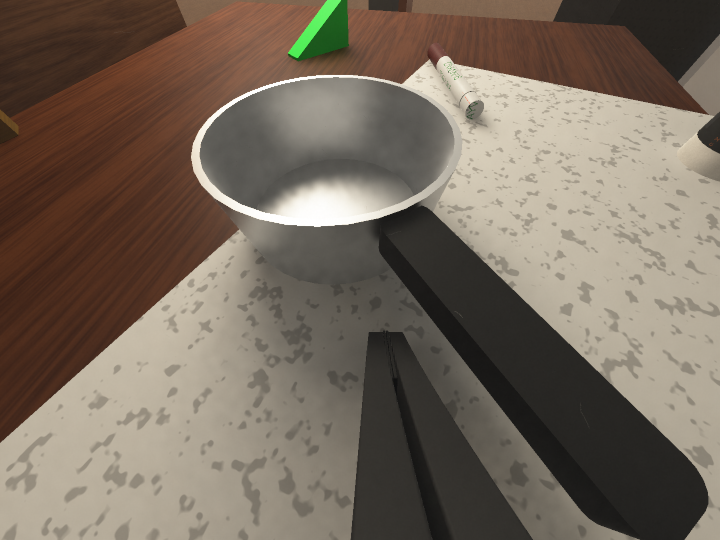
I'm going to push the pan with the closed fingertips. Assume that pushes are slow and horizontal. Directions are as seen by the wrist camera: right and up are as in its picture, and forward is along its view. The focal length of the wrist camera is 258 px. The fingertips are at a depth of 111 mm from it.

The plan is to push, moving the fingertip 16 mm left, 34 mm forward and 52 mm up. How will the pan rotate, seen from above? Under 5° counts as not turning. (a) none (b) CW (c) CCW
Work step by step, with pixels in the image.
The push goes from (385, 341) to (350, 231).
In the image, it goes mostly up.
The center of mass is at (340, 192). Projected to the push's height, it's at (341, 203).
The push's line passes through the center of mass.
Pushing up, through the center of mass, slides it with almost no turn.
Answer: a
